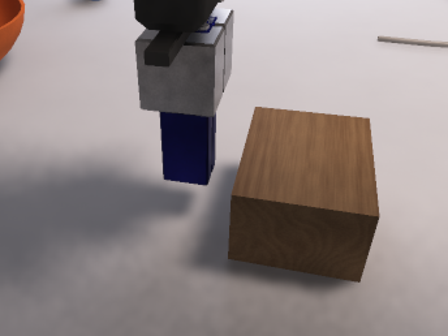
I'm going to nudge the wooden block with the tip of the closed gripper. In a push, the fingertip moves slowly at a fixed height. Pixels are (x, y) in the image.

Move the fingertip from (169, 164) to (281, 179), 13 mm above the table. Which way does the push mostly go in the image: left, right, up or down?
right

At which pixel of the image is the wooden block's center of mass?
(302, 185)

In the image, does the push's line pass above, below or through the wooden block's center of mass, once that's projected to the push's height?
Above it

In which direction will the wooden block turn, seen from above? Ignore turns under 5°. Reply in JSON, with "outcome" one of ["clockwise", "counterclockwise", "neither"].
{"outcome": "clockwise"}
